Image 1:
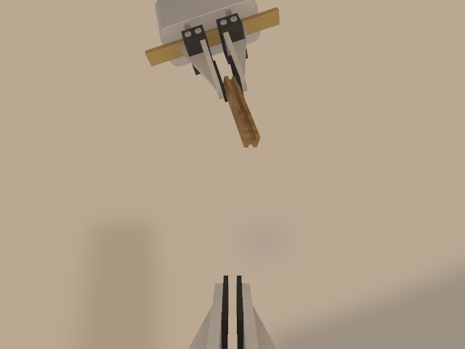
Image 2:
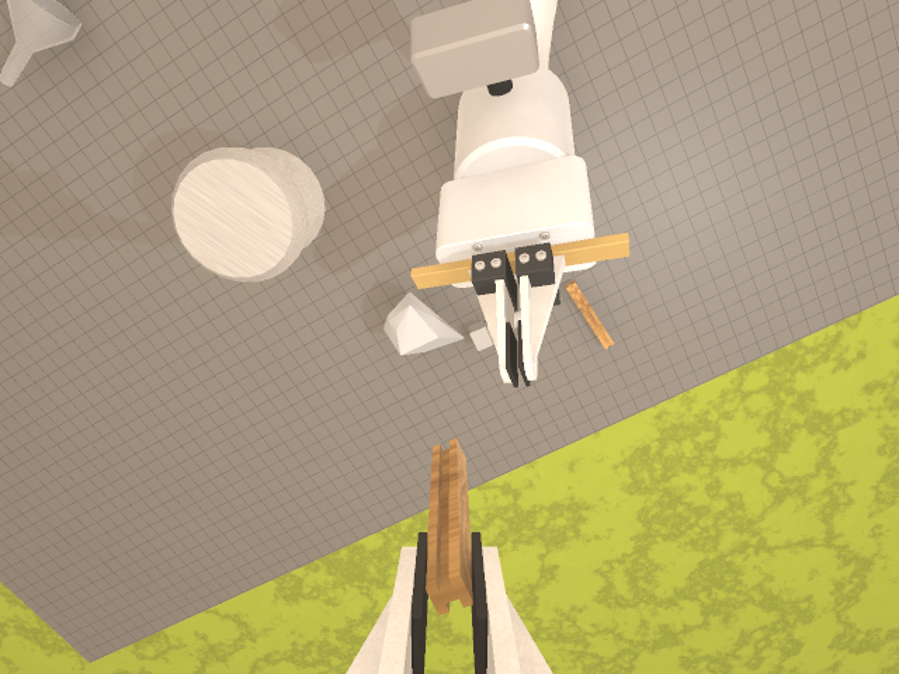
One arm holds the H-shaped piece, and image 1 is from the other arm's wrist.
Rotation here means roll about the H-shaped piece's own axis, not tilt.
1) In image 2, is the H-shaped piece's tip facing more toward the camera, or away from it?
Away
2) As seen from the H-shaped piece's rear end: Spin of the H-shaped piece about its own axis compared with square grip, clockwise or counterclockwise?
Counterclockwise
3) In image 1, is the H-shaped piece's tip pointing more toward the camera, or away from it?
Toward
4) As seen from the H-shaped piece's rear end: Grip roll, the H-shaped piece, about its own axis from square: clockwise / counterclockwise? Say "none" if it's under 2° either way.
Counterclockwise
